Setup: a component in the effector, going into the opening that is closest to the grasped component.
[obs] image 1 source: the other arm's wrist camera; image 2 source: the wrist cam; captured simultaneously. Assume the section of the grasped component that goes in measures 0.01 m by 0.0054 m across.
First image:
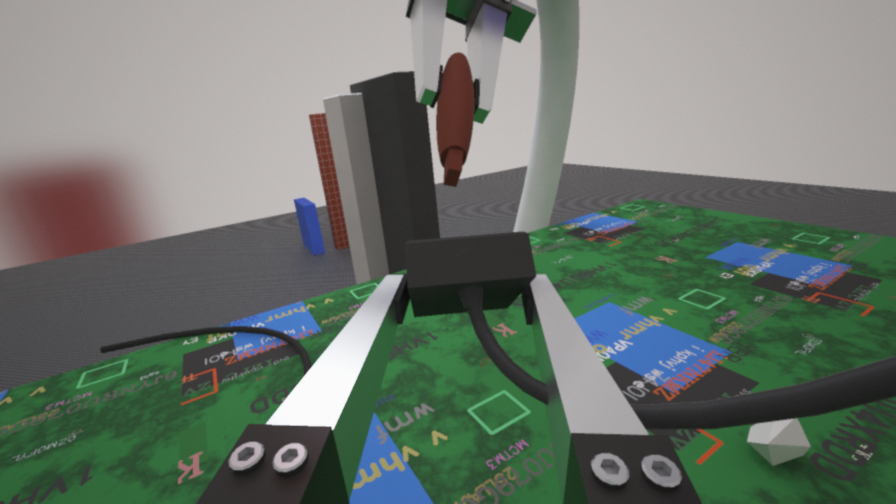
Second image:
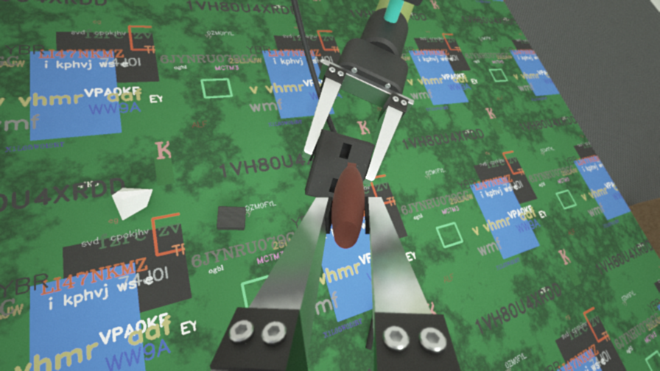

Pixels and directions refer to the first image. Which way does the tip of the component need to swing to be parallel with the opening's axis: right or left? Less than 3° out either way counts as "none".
right
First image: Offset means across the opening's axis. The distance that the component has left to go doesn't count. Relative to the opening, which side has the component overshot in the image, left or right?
Left
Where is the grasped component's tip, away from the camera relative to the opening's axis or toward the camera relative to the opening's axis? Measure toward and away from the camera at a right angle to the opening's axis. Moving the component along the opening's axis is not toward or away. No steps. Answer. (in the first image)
away
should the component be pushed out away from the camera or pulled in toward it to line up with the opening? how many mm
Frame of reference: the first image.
pulled in toward the camera, 6.9 mm
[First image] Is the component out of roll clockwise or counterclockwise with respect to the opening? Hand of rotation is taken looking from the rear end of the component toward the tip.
counterclockwise
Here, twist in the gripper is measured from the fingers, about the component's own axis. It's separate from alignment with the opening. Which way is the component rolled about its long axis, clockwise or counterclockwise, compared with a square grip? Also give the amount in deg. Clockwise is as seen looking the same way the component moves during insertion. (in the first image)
9° clockwise
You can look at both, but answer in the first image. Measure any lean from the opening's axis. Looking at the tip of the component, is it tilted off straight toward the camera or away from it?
Toward
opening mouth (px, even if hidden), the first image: (465, 245)
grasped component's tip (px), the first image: (452, 178)
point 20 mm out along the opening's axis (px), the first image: (458, 193)
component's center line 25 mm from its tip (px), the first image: (454, 133)
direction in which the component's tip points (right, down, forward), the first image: [-0.04, 0.85, -0.53]
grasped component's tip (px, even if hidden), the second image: (351, 169)
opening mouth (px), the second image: (345, 151)
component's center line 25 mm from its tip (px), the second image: (349, 186)
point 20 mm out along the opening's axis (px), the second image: (350, 156)
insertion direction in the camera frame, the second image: [-0.11, -0.28, 0.95]
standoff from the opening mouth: 3.05 cm
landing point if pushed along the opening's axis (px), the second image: (343, 160)
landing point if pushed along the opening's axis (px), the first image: (461, 251)
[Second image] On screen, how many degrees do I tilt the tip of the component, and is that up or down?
9°, down
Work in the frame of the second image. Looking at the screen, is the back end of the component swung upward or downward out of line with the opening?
downward
